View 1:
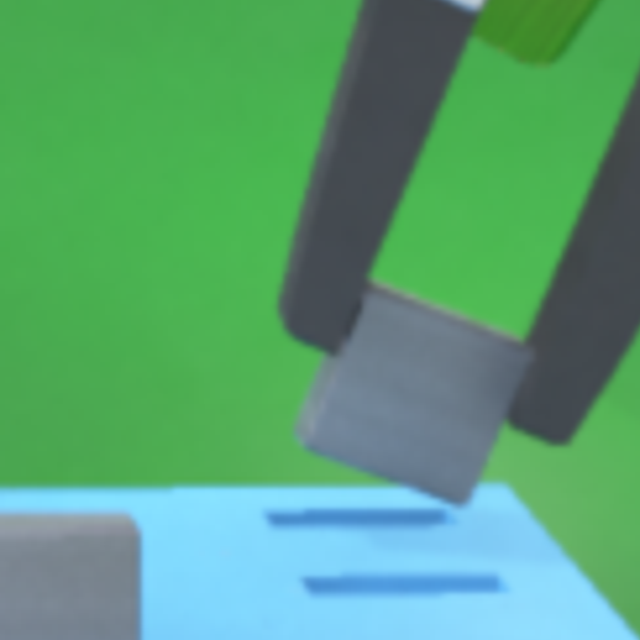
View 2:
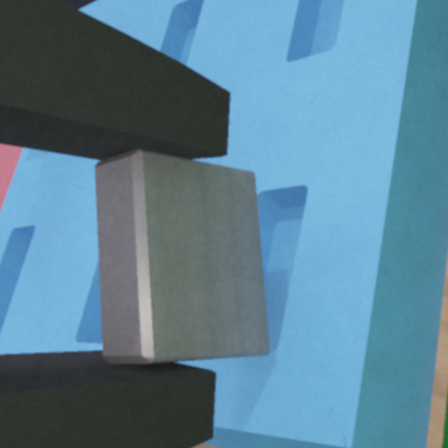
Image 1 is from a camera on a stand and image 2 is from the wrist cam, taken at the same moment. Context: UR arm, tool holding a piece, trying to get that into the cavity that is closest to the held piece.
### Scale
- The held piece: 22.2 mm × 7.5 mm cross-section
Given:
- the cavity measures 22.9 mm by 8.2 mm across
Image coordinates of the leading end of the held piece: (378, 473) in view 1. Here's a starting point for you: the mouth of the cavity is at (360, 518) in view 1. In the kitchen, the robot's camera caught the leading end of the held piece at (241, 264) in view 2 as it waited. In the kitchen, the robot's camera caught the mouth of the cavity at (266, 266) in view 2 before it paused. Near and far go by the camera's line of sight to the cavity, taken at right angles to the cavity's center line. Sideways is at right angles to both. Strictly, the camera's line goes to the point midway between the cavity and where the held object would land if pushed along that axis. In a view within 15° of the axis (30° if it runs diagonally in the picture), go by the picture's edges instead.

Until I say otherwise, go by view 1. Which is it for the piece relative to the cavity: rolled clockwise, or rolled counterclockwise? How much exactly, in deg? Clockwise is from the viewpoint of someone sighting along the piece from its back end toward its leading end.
4° counterclockwise
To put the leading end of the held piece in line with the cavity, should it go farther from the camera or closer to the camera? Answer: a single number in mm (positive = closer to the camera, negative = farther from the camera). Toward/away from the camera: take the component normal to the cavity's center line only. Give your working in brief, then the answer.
View 1: leading end at (378, 473), cavity at (360, 518)
View 2: leading end at (241, 264), cavity at (266, 266)
Let g be the gap along the axis, d the offset away from view 1's camera, and s the offset to the right in view 1
s ≈ 1.9 mm
In view 1 it looks 5.4 mm out along the axis: 0.97 g + 0.25 d = 5.4
In view 2 it looks 2.6 mm out along the axis: 0.68 g - 0.69 d - 0.25 s = 2.6
Solving: g = 5.4 mm, d = 0.8 mm
=> 0.8
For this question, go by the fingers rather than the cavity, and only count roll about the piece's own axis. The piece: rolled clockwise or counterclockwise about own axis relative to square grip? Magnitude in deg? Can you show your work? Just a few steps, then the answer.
Across its leading end, its midline runs from (301, 444) to (454, 502)
Square in the fingers, that would run from (299, 441) to (456, 505)
So it's rolled about 9° counterclockwise
=> 9° counterclockwise
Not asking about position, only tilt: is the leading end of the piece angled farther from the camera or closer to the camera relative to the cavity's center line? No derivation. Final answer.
closer
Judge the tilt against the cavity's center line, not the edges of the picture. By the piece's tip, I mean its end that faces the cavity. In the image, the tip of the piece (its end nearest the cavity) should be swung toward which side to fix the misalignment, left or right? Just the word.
right
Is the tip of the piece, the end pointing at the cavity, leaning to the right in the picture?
No
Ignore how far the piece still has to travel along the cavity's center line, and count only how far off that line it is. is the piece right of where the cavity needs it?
yes
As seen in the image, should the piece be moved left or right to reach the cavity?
Left
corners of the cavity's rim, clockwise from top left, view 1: (261, 510), (447, 508), (460, 525), (271, 527)
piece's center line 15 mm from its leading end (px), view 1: (427, 357)
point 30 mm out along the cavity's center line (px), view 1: (369, 268)
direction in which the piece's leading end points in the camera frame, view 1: [-0.39, 0.88, 0.27]
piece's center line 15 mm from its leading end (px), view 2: (156, 258)
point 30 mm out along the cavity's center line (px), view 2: (103, 154)
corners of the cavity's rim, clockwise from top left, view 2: (257, 191), (309, 184), (277, 353), (222, 350)
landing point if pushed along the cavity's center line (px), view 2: (266, 281)
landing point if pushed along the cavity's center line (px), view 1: (376, 516)
